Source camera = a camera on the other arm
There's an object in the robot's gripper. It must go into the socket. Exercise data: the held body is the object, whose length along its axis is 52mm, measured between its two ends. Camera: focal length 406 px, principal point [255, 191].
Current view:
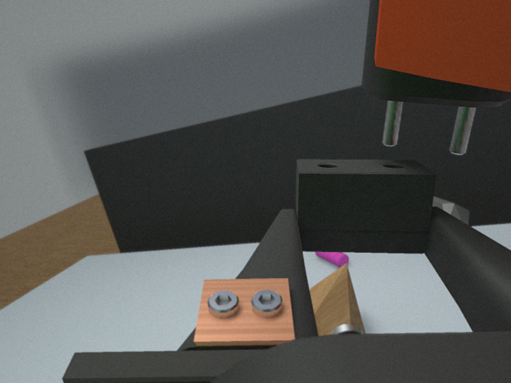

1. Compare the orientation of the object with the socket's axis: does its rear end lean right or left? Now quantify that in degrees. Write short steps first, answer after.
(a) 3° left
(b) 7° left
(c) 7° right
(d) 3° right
Tip at [422, 148]
10 mm back along its center line: [428, 115]
If it were straight, that would be at [426, 114]
The difference has a component of 1.8 px right
At about 3.72 px/mm, that's 1.8 / 3.72 = 0.5 mm
Its rear end leans asin(0.5 / 10) = 3° that way, so its tip points left
So: d
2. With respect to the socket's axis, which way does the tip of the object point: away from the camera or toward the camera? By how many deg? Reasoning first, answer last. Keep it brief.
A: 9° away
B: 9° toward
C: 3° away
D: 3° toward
If it were straight, the object would be seen about 80° from end-on
It's seen about 71° from end-on
Its rear end leans 80 - 71 = 9° toward the camera, so its tip points away from the camera
So: A
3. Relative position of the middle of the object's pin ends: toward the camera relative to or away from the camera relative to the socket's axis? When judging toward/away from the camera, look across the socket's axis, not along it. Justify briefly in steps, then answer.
Tip at [422, 148], socket at [360, 165]
Gap along the axis ≈ 4.2 mm
Pushed straight in, it lands at [420, 162]
Its miss has a component of 6.9 px away from the camera
Scale that way ≈ 0.69 px/mm
Offset = 6.9 / 0.69 = 10.0 mm
So: away
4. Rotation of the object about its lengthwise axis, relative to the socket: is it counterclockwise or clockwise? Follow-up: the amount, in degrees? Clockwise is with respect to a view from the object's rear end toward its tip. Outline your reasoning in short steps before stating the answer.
Across its tip, its midline runs from [382, 143] to [465, 153]
Matched to the socket, that would run from [382, 148] to [462, 148]
So it's rolled about 21° clockwise
So: 21° clockwise
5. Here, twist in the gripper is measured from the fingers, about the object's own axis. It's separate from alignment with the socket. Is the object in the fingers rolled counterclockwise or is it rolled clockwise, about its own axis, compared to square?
counterclockwise
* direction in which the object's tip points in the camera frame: [0.01, 0.90, 0.44]
